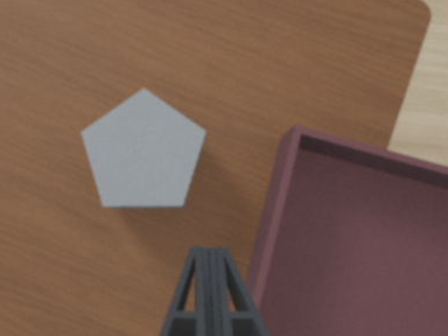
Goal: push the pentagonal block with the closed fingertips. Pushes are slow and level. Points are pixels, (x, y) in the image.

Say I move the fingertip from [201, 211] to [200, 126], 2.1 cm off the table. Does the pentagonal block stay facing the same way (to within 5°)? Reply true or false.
false
